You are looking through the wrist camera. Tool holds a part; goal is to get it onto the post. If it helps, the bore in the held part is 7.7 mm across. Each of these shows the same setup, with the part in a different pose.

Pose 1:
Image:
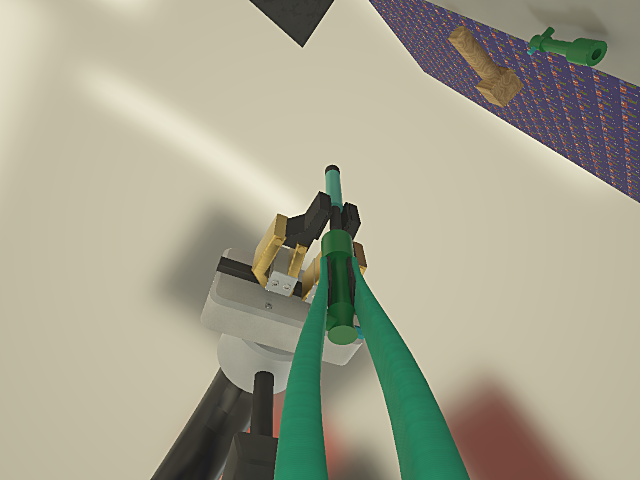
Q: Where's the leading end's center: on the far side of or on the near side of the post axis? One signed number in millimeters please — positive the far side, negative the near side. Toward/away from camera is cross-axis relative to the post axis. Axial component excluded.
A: 0.0
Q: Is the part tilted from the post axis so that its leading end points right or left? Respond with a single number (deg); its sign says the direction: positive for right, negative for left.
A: 0

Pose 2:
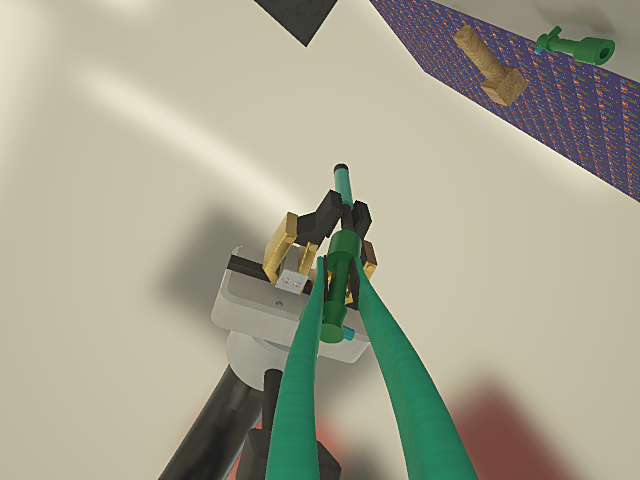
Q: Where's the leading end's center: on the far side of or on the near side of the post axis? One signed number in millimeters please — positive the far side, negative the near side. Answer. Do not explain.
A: 0.4
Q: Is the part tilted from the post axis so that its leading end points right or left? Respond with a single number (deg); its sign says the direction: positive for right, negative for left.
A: 10
